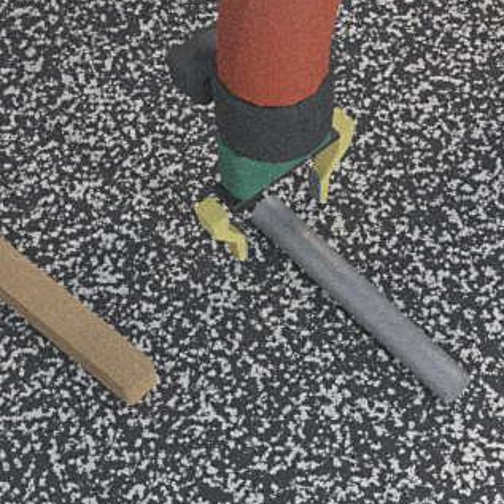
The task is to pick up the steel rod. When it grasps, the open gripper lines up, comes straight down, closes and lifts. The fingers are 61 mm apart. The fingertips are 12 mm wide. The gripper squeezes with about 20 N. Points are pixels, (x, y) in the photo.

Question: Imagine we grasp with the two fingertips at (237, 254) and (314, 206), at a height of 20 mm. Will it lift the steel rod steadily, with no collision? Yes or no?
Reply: No
